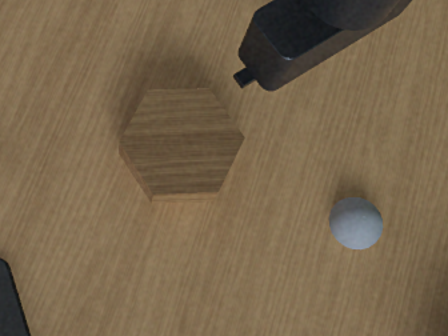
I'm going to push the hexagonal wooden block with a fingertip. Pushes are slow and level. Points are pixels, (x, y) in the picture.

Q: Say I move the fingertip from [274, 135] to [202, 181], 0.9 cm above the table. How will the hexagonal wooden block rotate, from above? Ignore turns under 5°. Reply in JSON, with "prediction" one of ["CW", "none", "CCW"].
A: {"prediction": "CW"}
